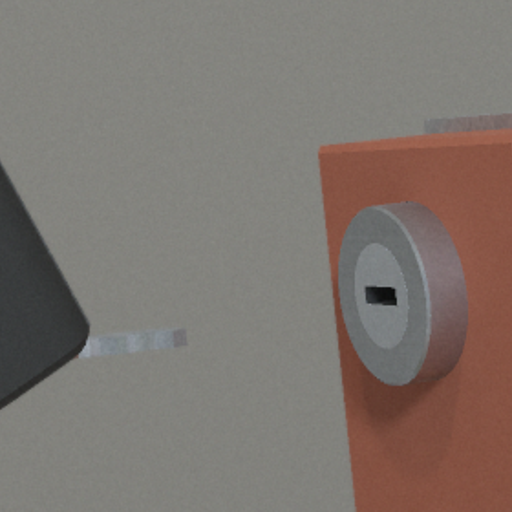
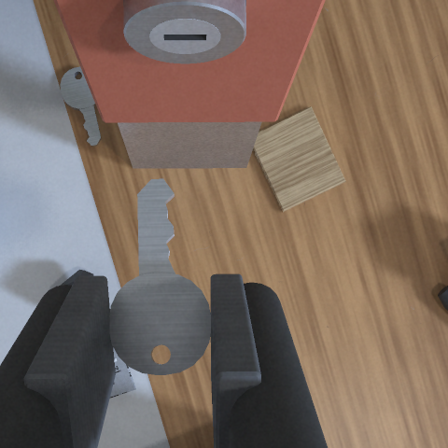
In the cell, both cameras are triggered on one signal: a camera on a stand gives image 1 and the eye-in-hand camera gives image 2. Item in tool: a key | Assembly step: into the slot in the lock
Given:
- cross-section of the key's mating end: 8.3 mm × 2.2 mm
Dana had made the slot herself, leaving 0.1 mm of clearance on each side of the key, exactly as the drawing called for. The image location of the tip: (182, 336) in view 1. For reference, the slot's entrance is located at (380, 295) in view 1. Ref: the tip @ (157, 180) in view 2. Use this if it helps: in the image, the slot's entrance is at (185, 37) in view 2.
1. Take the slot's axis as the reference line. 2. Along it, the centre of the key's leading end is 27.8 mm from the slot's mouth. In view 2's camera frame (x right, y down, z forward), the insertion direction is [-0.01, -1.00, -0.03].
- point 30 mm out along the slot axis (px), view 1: (184, 323)
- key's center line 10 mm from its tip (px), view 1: (114, 344)
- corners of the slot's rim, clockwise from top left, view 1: (364, 285), (395, 287), (397, 305), (366, 303)
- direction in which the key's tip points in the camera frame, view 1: [0.90, 0.00, 0.43]
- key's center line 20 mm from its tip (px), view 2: (159, 278)
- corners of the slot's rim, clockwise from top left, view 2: (163, 34), (206, 34), (206, 40), (164, 40)
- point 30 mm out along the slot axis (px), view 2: (186, 188)
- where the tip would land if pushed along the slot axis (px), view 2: (156, 42)
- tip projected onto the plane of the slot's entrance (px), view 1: (361, 310)
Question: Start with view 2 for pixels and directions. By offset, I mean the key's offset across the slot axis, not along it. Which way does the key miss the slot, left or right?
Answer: left
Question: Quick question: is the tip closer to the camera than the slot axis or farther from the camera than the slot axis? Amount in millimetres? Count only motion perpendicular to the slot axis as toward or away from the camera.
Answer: 2.3 mm farther
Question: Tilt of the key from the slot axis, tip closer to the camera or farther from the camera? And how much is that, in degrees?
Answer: 2 degrees farther
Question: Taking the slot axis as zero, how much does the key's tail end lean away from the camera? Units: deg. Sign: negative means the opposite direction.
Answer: -2
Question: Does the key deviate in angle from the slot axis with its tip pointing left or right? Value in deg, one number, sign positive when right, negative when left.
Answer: -1
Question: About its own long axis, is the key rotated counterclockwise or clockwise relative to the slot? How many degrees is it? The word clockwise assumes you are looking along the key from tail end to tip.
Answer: 1 degree counterclockwise
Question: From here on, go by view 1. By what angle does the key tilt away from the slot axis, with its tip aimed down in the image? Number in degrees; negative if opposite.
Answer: +2
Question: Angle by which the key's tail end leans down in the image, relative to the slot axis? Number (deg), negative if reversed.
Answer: -2
